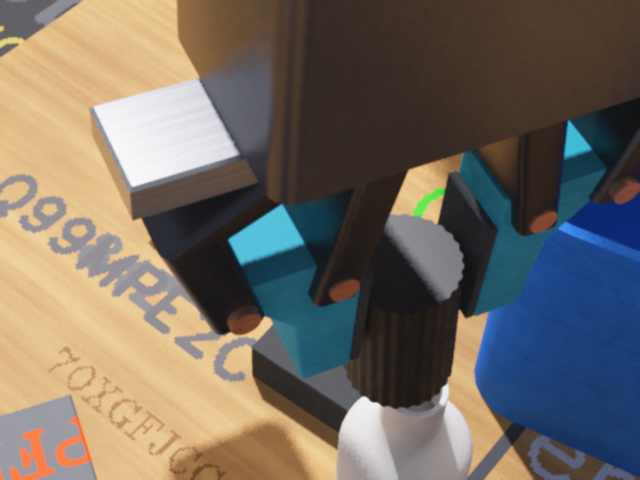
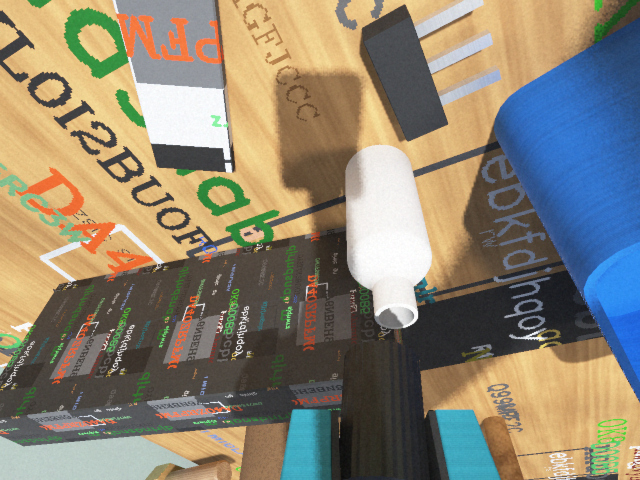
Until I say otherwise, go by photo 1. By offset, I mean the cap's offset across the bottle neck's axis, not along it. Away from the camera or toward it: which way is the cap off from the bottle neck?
toward

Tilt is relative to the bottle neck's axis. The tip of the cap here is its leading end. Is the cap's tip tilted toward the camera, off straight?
No.

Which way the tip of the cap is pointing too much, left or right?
It points too much to the right.

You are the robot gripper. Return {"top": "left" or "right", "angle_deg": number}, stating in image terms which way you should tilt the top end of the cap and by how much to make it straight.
{"top": "right", "angle_deg": 3.4}

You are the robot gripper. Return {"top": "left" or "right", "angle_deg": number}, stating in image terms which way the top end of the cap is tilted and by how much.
{"top": "left", "angle_deg": 3.4}

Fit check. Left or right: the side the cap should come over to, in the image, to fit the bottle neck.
Right

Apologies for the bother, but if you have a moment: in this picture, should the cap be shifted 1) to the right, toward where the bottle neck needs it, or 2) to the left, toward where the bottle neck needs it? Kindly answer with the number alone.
1

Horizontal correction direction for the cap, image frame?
right
